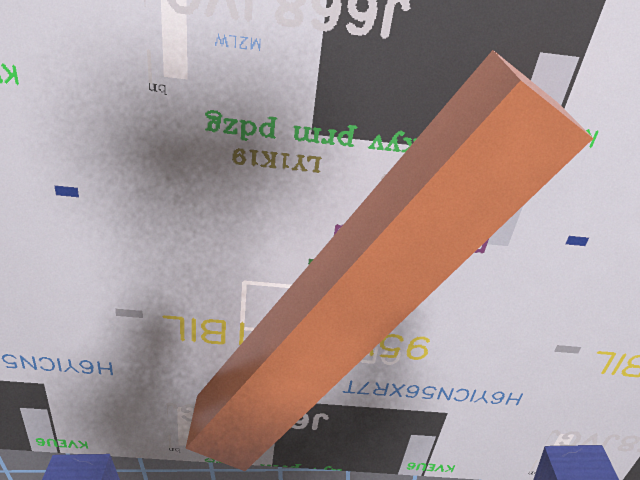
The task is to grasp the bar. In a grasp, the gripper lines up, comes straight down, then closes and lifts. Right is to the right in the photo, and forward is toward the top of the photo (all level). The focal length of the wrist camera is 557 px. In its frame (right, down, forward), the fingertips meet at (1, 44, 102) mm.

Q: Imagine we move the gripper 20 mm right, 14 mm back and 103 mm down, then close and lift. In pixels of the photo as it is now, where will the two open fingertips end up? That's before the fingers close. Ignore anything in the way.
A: (270, 233) and (487, 228)

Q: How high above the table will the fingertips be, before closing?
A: 7 mm

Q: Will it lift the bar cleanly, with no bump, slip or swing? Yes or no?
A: Yes
